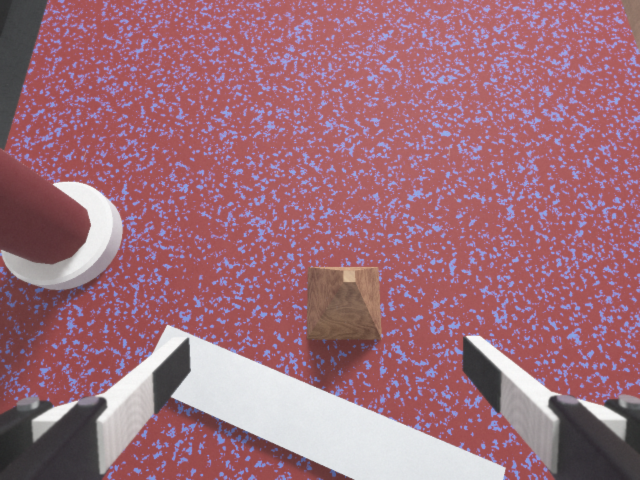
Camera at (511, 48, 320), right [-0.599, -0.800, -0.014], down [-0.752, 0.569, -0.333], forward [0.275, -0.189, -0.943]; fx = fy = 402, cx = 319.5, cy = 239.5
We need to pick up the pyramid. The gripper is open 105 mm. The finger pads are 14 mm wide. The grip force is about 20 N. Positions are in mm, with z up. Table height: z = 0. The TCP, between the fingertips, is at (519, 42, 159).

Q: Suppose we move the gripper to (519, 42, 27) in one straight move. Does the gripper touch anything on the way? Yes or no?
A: No
